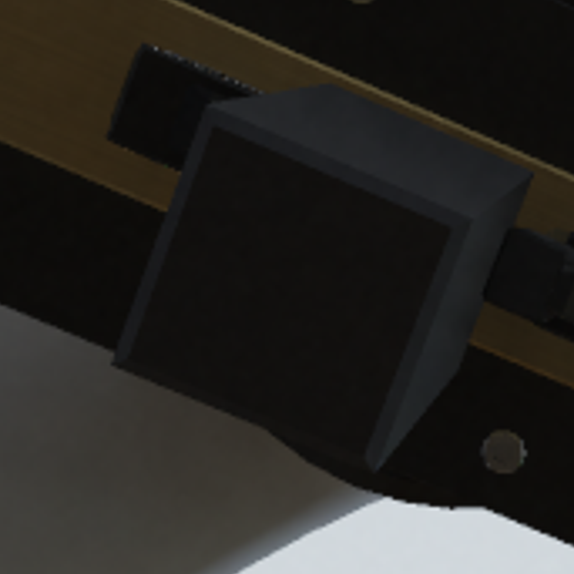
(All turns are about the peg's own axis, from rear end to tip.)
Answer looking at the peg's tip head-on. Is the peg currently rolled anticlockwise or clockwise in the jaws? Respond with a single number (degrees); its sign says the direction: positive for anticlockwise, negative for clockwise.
0
